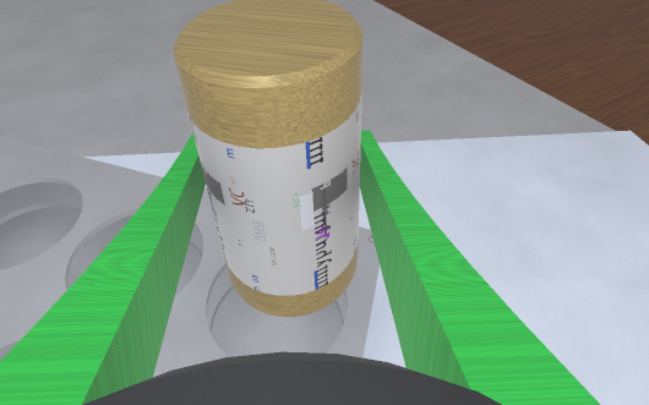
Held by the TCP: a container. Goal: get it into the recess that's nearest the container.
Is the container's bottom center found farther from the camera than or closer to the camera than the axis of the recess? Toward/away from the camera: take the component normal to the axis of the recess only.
farther

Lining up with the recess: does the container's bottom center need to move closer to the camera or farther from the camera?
closer

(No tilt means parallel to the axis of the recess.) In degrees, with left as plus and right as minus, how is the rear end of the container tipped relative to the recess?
+4.7°

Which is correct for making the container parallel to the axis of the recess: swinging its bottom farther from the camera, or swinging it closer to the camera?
closer

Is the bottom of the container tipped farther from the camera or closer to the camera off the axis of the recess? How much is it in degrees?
farther, 2.7°

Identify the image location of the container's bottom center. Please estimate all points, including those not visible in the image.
[292, 255]

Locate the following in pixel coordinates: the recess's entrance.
[277, 297]

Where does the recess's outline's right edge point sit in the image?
[346, 296]

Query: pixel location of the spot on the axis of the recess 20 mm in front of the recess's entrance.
[277, 268]

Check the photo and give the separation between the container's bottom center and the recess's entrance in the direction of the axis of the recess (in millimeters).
21.5 mm

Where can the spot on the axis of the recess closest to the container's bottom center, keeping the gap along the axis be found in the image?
[277, 266]

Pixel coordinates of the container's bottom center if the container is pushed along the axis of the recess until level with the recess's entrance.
[292, 286]
